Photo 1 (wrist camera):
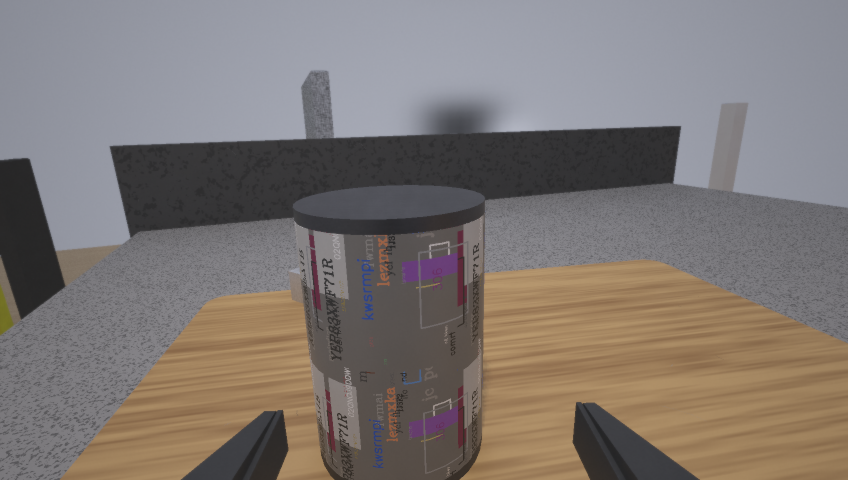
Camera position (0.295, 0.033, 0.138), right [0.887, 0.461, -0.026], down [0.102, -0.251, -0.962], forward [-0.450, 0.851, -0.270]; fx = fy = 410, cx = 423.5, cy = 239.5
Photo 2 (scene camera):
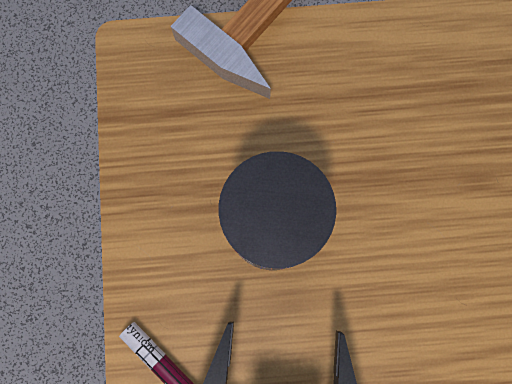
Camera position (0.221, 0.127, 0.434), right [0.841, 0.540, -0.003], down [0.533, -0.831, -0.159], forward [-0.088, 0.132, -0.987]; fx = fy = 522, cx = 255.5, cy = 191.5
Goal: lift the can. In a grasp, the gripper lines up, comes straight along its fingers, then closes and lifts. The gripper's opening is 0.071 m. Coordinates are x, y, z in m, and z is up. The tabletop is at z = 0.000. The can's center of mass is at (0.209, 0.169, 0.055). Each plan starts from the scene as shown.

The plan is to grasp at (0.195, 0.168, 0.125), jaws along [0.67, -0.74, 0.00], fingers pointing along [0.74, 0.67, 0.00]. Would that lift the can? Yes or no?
No

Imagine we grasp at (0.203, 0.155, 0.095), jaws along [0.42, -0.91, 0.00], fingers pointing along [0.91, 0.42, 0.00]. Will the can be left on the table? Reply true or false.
true
